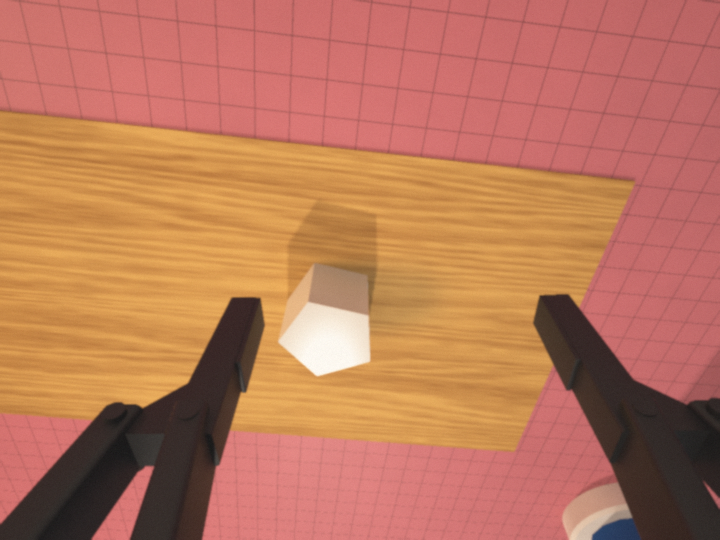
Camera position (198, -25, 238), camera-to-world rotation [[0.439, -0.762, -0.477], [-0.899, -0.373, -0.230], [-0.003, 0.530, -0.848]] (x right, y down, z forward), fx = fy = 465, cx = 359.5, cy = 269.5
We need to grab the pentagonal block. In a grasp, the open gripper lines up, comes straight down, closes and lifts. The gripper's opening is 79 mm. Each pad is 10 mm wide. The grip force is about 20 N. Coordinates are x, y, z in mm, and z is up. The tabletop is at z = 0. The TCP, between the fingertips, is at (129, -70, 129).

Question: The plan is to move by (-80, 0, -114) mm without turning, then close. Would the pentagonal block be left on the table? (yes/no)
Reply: no

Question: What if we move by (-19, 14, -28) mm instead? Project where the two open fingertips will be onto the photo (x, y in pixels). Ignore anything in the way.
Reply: (222, 287) and (445, 285)

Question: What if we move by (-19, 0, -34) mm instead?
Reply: (262, 292) and (475, 290)
